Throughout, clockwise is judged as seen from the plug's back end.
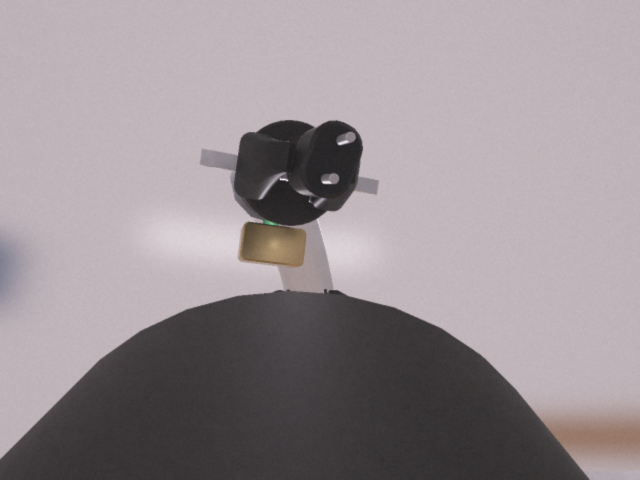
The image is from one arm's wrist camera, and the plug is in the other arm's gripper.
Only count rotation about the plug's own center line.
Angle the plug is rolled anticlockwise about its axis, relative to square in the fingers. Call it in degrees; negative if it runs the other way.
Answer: +13
